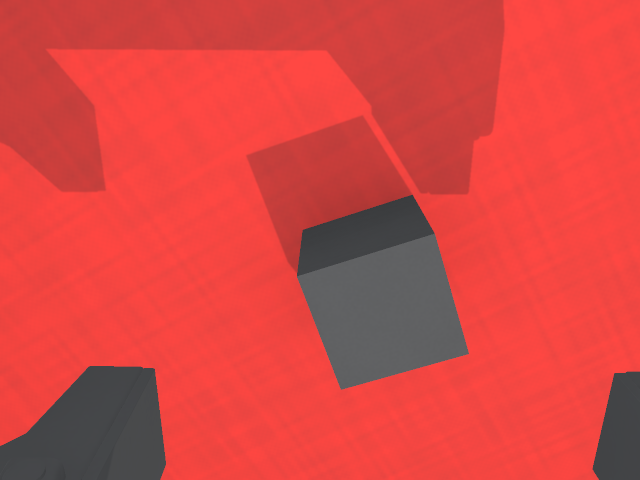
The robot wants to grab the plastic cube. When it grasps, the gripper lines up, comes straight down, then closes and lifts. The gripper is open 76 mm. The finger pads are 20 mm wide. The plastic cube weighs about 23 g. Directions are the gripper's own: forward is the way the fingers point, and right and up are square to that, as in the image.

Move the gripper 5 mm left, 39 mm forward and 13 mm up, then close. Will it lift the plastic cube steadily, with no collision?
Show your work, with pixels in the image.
Open fingertips: (182, 260) and (509, 262)
Their height above the table: 16 mm
Way in: clear.
The fingers overlap it by 14 mm from their tips.
Width at the pads: 33 mm
Once gripped, the pads press on it about 5° from head-on.
Weight: about 23 g
Center of mass: (378, 286), 7 mm horizontally from the middle of where it's gripped
The pads can hold that.
Answer: Yes

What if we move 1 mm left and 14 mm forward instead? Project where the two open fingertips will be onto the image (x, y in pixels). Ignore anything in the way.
(179, 369) and (563, 373)
